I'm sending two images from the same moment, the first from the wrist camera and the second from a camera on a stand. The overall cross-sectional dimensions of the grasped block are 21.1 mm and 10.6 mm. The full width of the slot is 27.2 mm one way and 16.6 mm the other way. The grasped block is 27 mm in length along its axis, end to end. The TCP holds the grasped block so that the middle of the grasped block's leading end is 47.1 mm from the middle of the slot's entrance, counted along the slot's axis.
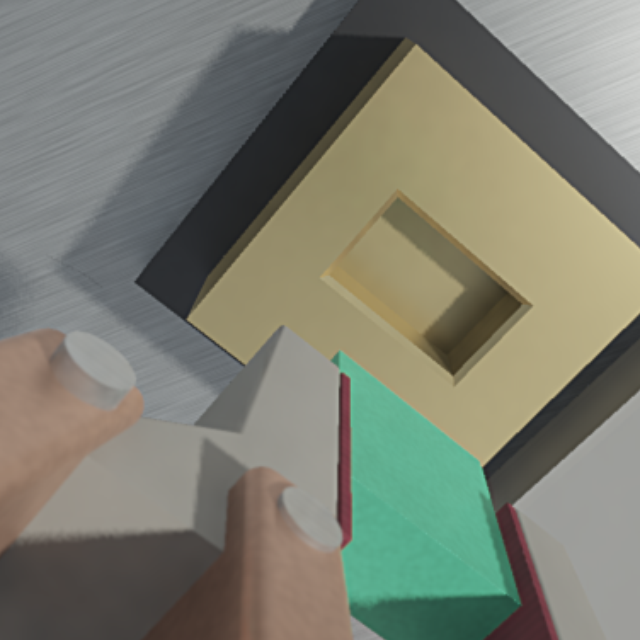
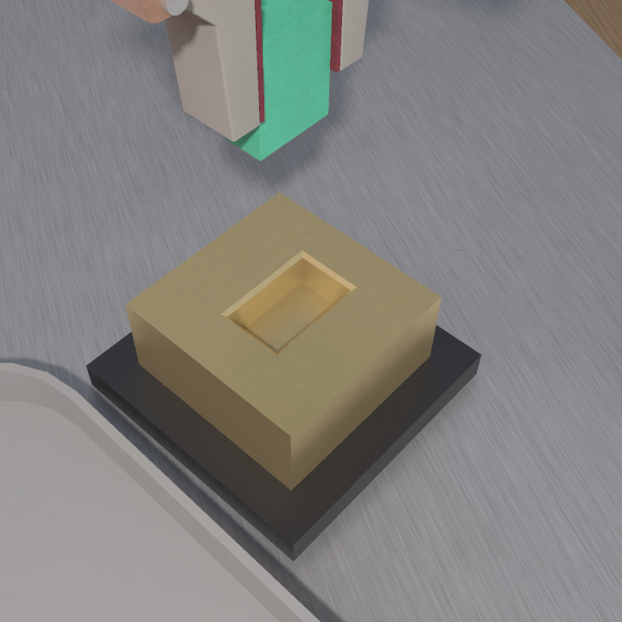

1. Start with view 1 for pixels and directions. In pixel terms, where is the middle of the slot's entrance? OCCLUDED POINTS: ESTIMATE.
[426, 291]
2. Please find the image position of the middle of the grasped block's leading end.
[380, 438]
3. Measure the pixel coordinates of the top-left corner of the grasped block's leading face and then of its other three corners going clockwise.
[339, 349], [479, 460], [417, 521], [279, 416]
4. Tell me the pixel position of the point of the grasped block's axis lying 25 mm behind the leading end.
[390, 564]
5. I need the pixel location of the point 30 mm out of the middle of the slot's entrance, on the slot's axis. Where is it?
[445, 360]
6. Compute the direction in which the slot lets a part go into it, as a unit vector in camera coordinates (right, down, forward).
[0.02, -0.36, 0.93]
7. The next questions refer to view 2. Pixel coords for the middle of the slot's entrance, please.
[289, 300]
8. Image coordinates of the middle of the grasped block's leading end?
[277, 126]
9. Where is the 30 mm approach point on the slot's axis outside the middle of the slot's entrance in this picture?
[289, 213]
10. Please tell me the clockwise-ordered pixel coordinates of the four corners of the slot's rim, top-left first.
[227, 313], [302, 254], [350, 287], [276, 350]
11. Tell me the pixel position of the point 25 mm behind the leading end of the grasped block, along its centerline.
[275, 23]
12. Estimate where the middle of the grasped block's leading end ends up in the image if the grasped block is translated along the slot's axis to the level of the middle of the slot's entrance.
[280, 272]
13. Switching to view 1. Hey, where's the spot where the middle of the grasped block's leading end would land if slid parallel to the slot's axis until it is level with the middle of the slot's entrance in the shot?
[369, 308]
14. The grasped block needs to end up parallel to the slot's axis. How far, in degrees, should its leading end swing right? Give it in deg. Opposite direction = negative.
0
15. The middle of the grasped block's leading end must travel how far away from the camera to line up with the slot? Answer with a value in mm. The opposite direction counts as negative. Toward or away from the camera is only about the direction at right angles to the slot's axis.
-1
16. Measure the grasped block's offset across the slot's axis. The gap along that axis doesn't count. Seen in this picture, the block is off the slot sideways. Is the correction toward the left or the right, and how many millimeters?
Toward the right, 10 mm
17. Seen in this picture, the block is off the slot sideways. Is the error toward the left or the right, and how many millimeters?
Toward the left, 10 mm
